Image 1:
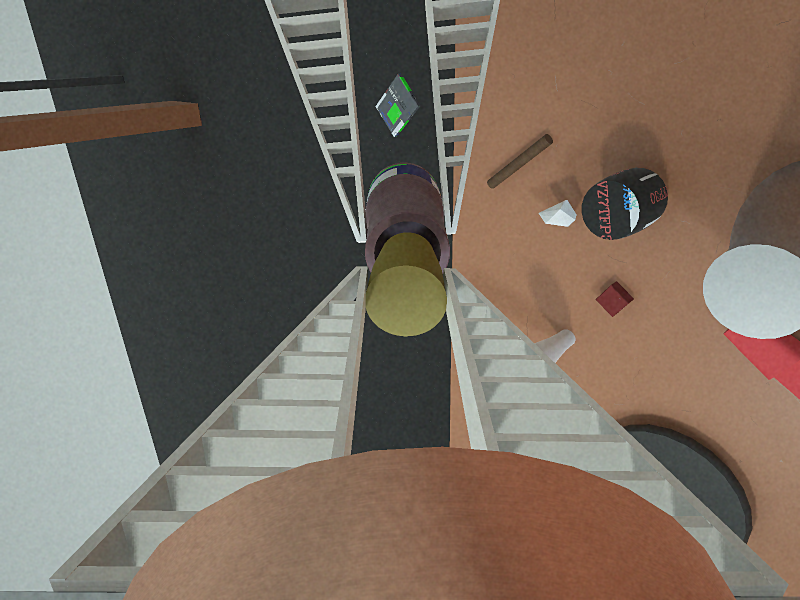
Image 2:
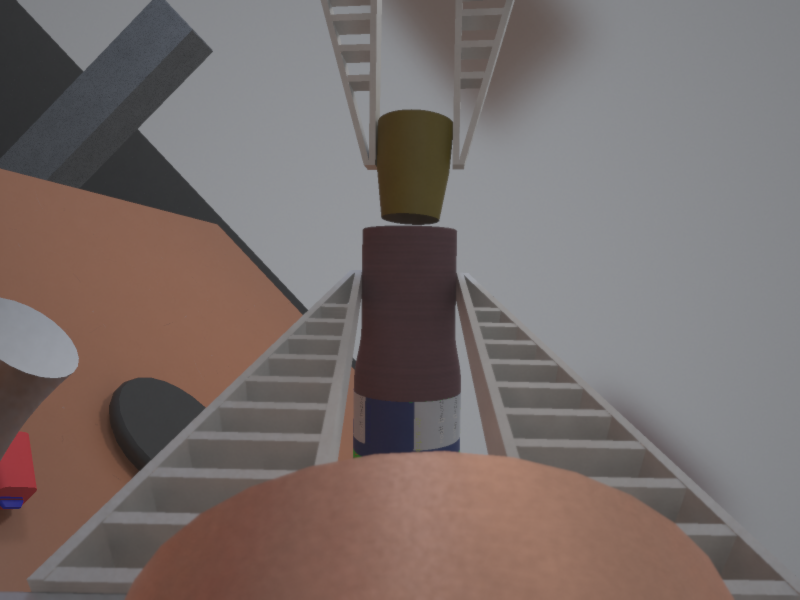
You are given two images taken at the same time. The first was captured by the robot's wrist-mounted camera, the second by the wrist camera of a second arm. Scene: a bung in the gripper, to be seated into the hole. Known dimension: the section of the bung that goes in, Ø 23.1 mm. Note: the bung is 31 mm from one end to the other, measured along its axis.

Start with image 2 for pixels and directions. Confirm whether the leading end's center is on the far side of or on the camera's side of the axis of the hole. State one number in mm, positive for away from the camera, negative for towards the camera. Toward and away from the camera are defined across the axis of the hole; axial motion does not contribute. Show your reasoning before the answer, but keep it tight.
Image 2: leading end at (410, 219), hole at (409, 229)
Image 1: leading end at (407, 257), hole at (407, 253)
Let g be the gap along the axis, d the offset away from image 2's camera, and s the offset to the right in image 2
s ≈ 0.1 mm
In image 2 it looks 3.2 mm out along the axis: 1.0 g - 0.08 d = 3.2
In image 1 it looks 1.2 mm out along the axis: 0.35 g + 0.94 d = 1.2
Solving: g = 3.2 mm, d = 0.1 mm
Final answer: 0.1
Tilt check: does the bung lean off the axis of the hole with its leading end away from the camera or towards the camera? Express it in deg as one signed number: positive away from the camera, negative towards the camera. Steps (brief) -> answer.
Leading end at (410, 219)
30 mm back along its center line: (415, 126)
If it were straight, that would be at (411, 123)
The difference has a component of 2.4 px away from the camera
At about 0.88 px/mm, that's 2.4 / 0.88 = 2.7 mm
Its rear end leans asin(2.7 / 30) = 5° that way, so its leading end points towards the camera
Final answer: -5
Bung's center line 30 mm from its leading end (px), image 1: (405, 301)
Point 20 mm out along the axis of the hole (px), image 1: (409, 275)
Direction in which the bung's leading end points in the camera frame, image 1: [0.03, -0.51, 0.86]
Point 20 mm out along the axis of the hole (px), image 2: (410, 165)
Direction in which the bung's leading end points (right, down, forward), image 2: [-0.06, 1.00, -0.04]
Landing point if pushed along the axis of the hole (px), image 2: (410, 229)
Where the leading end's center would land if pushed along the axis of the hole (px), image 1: (407, 253)
